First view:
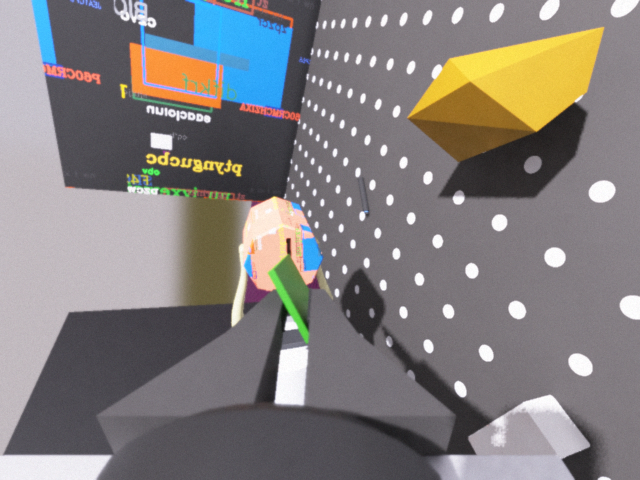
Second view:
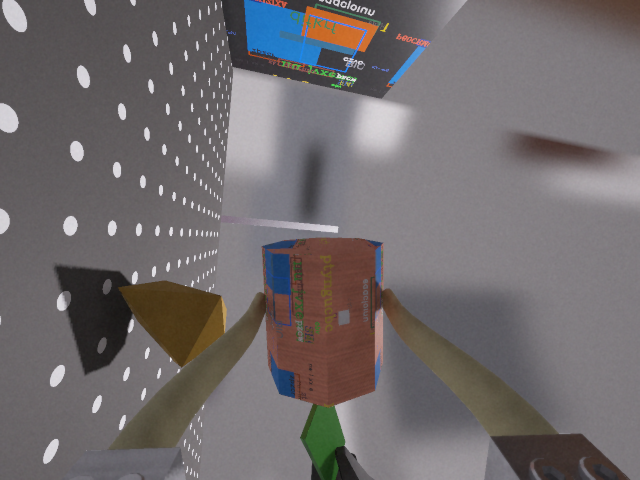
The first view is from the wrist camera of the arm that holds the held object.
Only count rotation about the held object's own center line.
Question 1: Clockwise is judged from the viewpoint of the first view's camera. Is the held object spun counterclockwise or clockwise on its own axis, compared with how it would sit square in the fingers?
Counterclockwise
